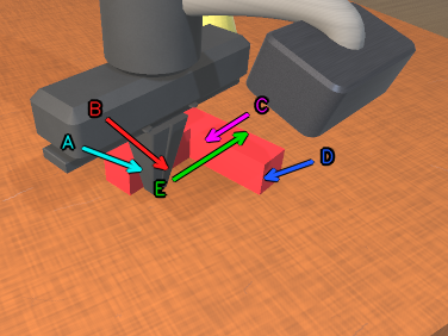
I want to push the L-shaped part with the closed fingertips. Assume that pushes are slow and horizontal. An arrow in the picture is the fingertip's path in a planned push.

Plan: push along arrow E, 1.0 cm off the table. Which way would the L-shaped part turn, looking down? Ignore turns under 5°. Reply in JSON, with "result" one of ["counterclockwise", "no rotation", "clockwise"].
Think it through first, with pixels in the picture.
The push goes from (174, 179) to (245, 134).
In the picture, it goes mostly right.
The center of mass is at (192, 149).
The push's line passes below the center of mass.
Pushing right, below the center of mass, turns it counterclockwise.
Answer: {"result": "counterclockwise"}
